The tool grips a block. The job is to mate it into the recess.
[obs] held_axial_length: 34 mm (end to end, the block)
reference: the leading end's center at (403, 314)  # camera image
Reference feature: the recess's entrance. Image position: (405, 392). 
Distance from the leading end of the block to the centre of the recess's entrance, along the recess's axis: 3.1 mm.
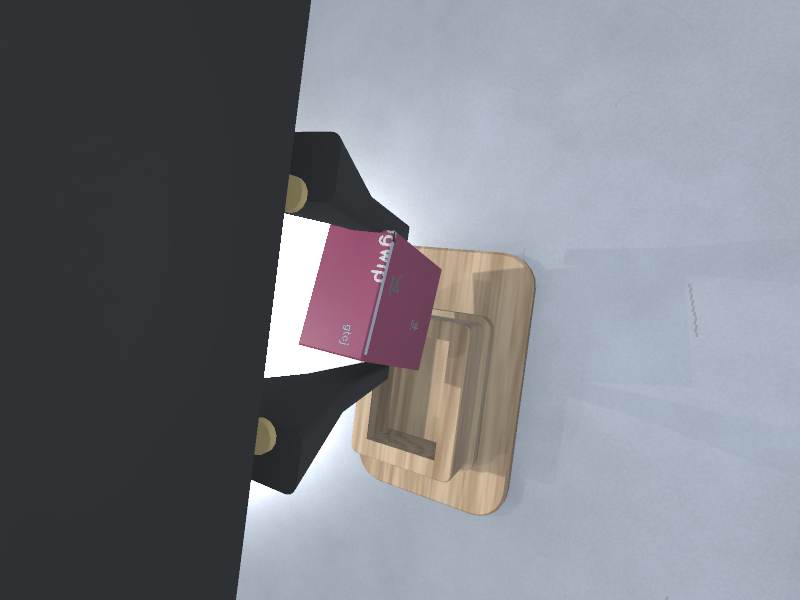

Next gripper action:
Tilt the block's back end 11 deg down in the image and 5 deg farther from the camera, pivoting on its leading end. Shift the block 23.5 mm down in the image and 6.6 mm farther from the camera. Then slide it straight in.

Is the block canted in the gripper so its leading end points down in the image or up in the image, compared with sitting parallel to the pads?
down

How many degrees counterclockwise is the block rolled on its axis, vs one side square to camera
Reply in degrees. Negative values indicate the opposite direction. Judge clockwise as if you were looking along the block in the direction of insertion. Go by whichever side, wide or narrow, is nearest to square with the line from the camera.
11

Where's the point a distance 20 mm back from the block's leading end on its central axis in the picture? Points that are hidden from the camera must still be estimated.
(372, 300)

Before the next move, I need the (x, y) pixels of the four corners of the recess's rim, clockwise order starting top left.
(379, 328), (449, 341), (434, 460), (366, 438)

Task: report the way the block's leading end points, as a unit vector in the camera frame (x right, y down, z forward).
[0.42, 0.21, 0.89]

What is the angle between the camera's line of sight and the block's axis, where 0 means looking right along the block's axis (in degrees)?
27

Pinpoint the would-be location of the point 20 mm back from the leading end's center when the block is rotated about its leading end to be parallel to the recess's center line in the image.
(369, 315)

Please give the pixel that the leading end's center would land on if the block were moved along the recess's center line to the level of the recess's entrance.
(407, 314)
